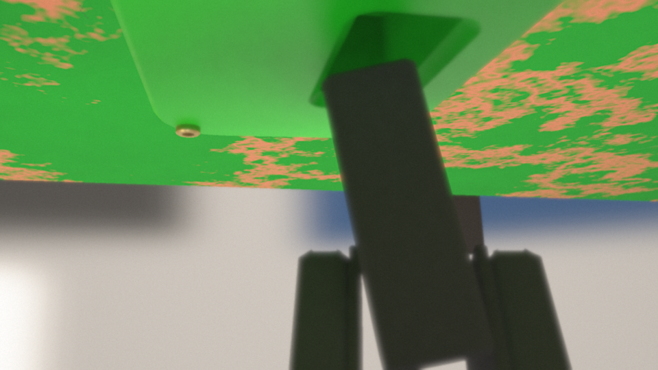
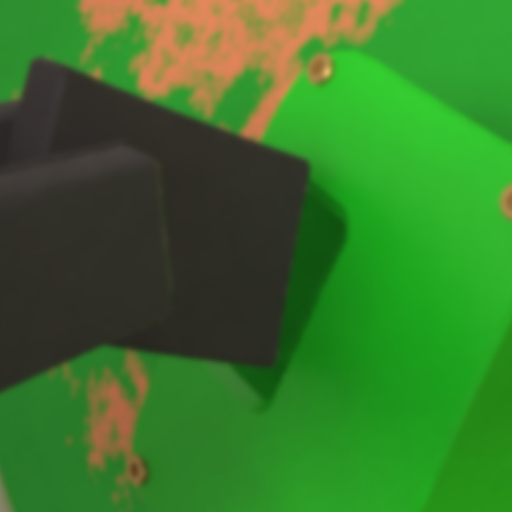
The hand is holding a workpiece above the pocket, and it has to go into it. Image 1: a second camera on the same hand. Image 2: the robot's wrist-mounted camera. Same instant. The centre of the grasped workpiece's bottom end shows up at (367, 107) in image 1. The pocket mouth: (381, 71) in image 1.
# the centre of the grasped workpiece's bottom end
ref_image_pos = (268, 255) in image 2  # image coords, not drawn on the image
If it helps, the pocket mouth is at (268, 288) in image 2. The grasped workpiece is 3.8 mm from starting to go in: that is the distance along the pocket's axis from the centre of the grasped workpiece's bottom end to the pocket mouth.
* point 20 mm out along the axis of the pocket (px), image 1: (390, 206)
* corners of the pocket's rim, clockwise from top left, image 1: (363, 18), (470, 27), (393, 106), (318, 103)
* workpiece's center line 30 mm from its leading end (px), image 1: (415, 303)
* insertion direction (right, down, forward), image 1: [-0.04, -0.98, 0.19]
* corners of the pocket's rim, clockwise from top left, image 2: (284, 174), (342, 223), (259, 405), (203, 346)
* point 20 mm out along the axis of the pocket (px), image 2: (160, 256)
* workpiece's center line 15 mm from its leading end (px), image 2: (174, 232)
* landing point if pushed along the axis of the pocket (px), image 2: (286, 261)
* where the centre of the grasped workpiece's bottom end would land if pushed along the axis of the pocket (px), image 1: (366, 84)
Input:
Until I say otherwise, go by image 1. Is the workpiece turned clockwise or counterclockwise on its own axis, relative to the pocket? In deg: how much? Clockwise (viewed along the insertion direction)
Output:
counterclockwise, 16°
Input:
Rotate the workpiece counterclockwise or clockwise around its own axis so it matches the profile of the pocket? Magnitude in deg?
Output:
clockwise, 16°
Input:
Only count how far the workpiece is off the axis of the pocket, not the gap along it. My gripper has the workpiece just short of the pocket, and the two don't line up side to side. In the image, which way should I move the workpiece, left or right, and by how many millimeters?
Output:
Right, 2.4 mm
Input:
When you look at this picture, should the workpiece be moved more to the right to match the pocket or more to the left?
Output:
right
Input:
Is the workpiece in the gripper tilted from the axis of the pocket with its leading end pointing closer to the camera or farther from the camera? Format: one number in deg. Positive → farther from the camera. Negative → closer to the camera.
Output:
4
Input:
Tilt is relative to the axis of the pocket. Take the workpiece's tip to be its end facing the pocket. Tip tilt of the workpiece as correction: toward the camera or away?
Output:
As correction, the tip should be tilted 4° toward the camera.
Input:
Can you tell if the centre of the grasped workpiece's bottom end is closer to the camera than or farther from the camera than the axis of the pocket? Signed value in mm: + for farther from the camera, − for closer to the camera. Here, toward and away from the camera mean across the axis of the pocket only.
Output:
4.3
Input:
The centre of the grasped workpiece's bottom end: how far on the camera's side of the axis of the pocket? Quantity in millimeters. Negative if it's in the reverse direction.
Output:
-4.3
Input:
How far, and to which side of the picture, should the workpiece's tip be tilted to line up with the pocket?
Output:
10° to the right
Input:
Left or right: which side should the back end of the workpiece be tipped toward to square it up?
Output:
Left
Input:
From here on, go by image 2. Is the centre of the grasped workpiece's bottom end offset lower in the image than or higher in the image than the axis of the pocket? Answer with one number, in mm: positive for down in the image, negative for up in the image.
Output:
-4.2
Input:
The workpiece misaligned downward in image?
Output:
No
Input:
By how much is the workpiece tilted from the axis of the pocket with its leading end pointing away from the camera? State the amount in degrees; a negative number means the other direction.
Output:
-10
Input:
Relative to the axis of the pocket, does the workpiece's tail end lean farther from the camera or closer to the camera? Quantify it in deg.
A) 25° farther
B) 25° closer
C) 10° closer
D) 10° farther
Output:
D
